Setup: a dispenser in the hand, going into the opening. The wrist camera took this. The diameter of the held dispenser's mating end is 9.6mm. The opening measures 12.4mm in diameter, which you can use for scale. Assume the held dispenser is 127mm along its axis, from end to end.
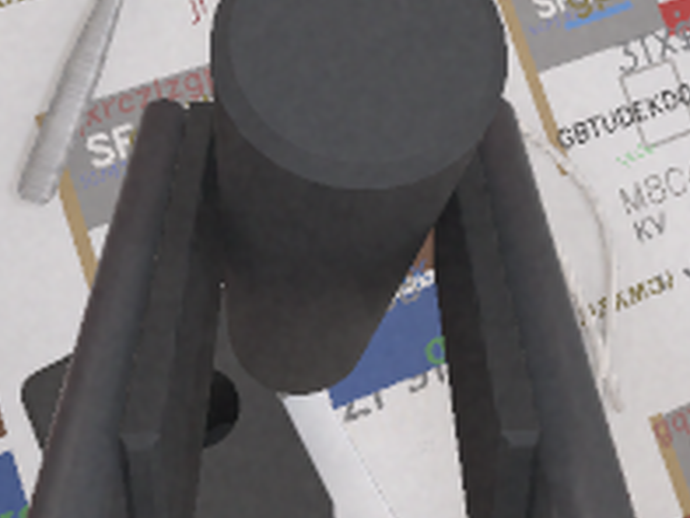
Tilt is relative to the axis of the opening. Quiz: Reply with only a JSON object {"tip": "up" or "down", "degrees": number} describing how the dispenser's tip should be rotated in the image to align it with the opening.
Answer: {"tip": "down", "degrees": 3}
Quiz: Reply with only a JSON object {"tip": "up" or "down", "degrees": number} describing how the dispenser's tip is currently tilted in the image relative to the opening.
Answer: {"tip": "up", "degrees": 3}
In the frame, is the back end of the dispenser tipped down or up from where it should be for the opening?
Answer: down
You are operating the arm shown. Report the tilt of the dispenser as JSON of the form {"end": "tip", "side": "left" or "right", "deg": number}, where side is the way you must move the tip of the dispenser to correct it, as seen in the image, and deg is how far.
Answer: {"end": "tip", "side": "right", "deg": 4}
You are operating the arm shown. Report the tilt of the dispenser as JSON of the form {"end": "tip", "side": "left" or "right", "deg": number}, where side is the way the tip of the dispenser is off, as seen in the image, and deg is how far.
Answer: {"end": "tip", "side": "left", "deg": 4}
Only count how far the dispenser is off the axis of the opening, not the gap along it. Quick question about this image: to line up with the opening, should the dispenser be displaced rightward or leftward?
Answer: It should be displaced leftward.
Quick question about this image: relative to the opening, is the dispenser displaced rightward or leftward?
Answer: It's displaced rightward.
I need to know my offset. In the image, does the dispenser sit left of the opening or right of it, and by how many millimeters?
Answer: Right of it, 13.4 mm
